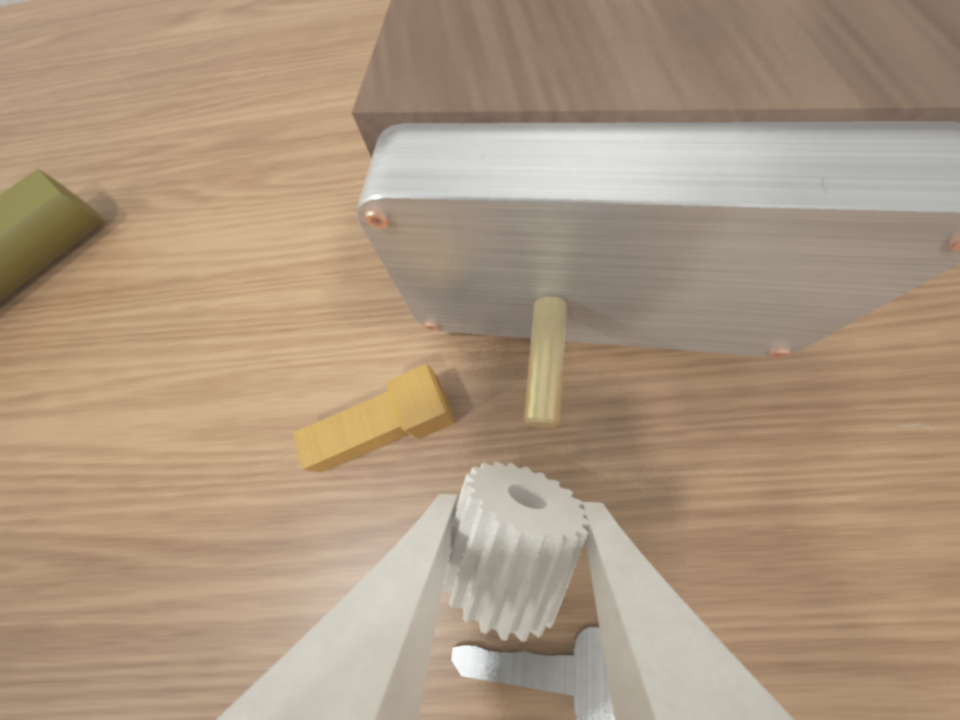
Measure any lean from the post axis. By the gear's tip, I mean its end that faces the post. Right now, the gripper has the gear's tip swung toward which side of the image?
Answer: Right

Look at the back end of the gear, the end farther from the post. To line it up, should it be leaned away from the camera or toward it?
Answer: Toward it

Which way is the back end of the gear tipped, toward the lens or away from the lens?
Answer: Away from the lens

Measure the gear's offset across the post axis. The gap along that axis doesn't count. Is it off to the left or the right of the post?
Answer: left

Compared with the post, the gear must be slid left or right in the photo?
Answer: Right

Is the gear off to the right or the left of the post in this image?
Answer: The left
